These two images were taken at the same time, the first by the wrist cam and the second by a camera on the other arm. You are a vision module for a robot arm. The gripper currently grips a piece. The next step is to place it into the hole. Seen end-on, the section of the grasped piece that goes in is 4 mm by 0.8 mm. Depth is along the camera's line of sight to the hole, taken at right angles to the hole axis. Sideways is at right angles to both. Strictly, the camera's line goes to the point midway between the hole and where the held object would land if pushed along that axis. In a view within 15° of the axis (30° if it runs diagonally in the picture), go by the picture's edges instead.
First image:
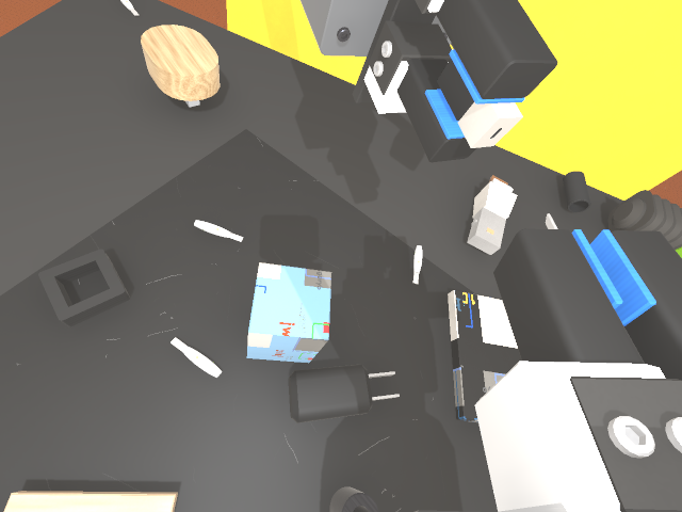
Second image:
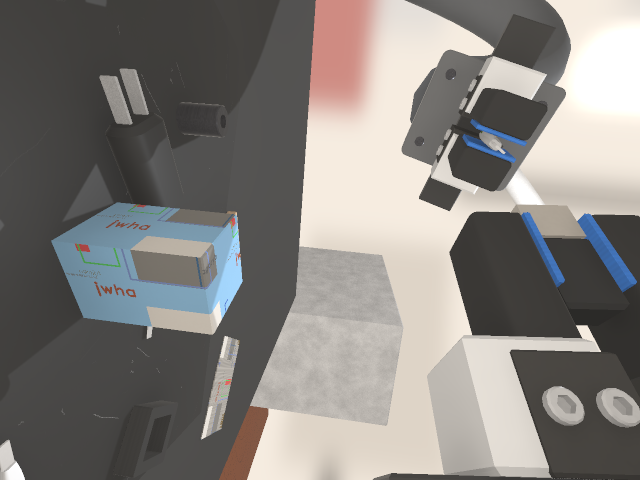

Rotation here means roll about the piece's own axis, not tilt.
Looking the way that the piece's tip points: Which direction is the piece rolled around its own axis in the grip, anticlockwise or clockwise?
Anticlockwise
